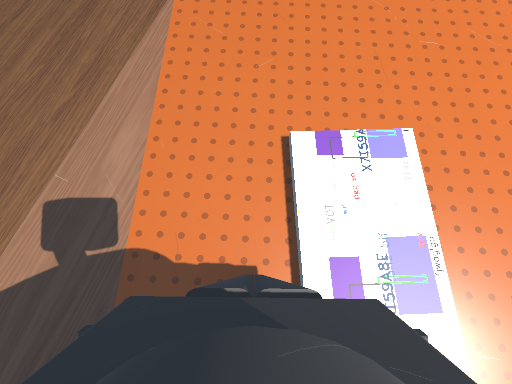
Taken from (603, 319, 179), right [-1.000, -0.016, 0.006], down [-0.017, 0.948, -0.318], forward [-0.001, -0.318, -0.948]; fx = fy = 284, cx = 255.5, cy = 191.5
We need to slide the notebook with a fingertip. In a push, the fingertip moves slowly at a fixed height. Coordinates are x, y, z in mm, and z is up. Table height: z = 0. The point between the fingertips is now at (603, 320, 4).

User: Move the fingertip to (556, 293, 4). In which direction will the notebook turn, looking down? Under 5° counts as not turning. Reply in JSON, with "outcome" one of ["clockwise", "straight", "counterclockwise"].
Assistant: {"outcome": "straight"}

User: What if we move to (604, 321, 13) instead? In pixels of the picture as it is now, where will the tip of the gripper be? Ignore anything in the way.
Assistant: (251, 289)

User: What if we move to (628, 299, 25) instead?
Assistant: (208, 246)
